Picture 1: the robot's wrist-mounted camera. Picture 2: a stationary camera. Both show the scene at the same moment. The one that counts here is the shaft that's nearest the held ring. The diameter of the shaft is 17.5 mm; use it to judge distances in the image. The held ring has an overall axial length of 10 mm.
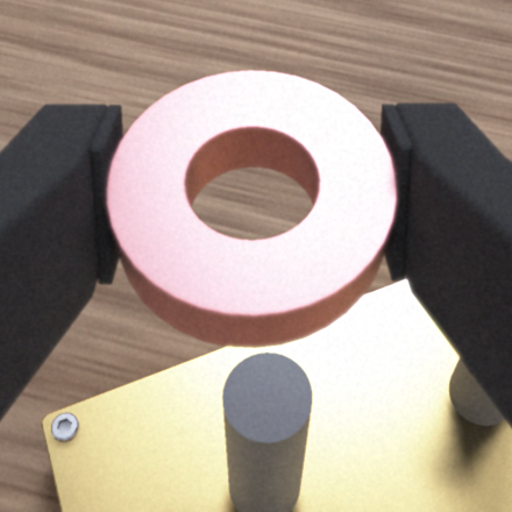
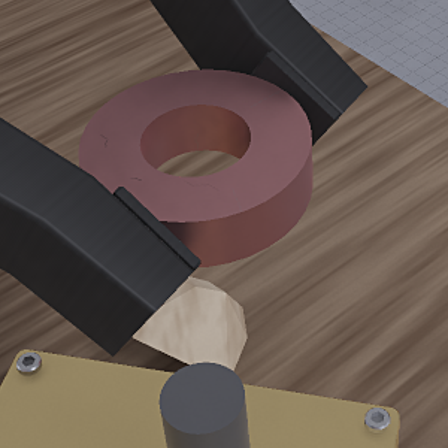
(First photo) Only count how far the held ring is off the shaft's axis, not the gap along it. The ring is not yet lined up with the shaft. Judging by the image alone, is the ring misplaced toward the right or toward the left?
Toward the left
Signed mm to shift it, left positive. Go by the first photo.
-2.9 mm
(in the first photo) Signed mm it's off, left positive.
2.9 mm
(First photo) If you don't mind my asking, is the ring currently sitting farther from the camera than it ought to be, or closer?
farther
